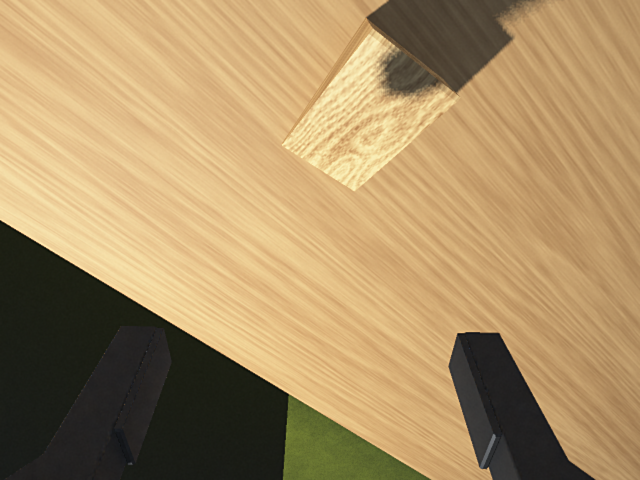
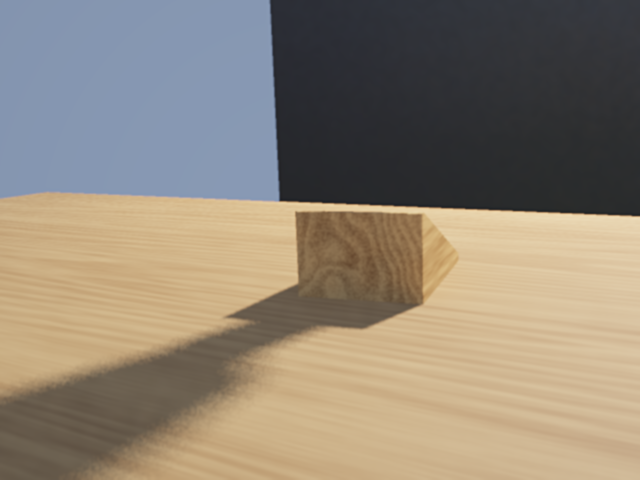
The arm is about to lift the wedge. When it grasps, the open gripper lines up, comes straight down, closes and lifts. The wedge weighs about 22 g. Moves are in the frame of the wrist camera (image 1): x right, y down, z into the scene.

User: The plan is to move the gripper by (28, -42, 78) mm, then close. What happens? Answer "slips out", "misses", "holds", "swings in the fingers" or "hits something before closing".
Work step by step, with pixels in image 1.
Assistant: Open fingertips: (294, 204) and (463, 208)
Their height above the table: 17 mm
Way in: clear.
Between the pads: nothing. They close 11 mm short of it.
Answer: misses
